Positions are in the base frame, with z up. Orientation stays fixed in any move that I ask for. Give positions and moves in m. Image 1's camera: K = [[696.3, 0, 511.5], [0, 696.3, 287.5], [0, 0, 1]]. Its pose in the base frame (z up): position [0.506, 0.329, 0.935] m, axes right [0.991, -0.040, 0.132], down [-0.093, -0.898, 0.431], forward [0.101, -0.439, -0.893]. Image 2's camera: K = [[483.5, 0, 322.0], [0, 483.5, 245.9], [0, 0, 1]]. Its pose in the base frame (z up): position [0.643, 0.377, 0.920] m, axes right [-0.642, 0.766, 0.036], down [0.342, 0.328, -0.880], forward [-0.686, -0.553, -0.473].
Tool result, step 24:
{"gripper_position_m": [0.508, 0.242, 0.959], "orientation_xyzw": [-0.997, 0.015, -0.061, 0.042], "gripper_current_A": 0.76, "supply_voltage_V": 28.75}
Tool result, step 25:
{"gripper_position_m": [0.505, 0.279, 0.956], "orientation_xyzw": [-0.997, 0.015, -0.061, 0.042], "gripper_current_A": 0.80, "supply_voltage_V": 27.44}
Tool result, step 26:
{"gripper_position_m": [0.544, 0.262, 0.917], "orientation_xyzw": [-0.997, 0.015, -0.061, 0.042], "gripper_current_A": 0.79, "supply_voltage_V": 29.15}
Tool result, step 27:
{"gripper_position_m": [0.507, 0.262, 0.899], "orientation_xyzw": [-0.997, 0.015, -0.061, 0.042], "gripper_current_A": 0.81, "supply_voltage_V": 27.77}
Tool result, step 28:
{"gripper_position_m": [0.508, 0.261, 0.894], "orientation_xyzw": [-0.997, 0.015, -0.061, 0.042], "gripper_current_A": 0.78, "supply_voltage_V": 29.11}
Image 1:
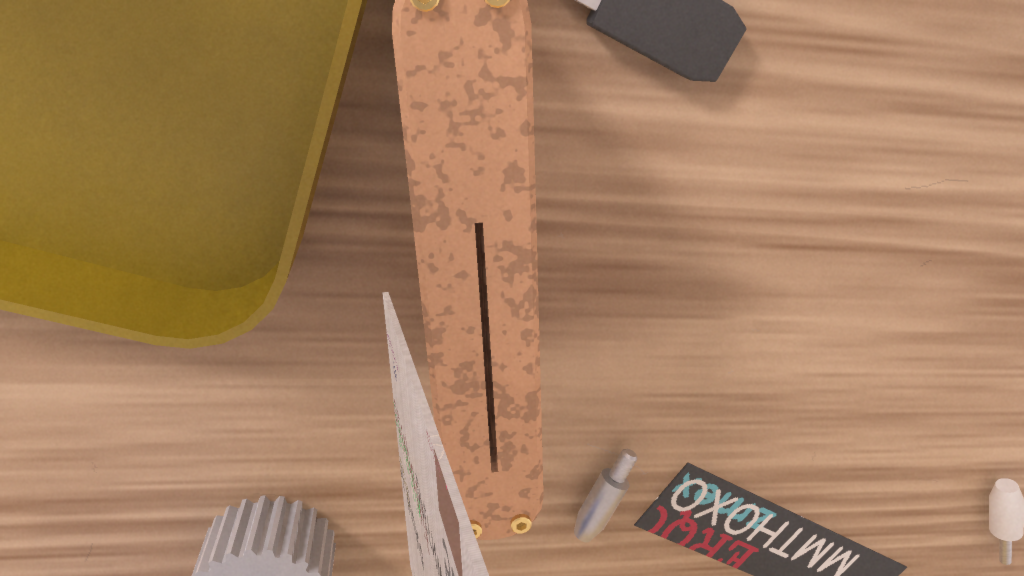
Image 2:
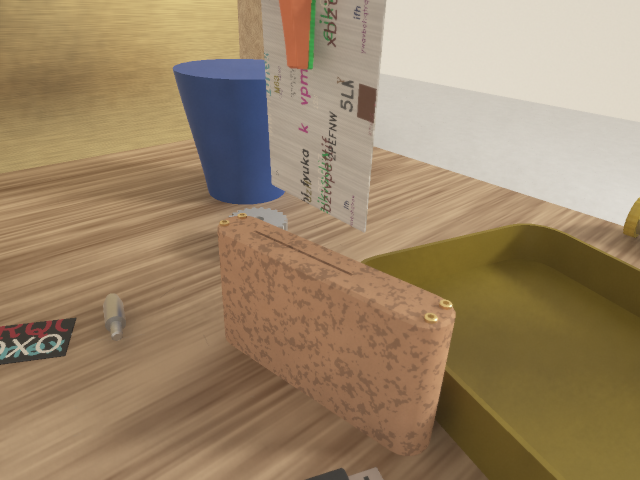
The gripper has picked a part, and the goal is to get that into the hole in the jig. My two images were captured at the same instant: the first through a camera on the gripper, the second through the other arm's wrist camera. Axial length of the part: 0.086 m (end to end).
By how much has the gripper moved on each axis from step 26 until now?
[-0.036, -0.001, -0.023]
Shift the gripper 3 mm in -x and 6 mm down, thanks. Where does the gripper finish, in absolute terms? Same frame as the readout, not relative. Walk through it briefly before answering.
Now at [0.508, 0.261, 0.894]
Move by [-0.003, 0.000, -0.006]
x: 0.508 - 0.003 = 0.505
y: 0.261 + 0.000 = 0.261
z: 0.894 - 0.006 = 0.888
=> [0.505, 0.261, 0.888]
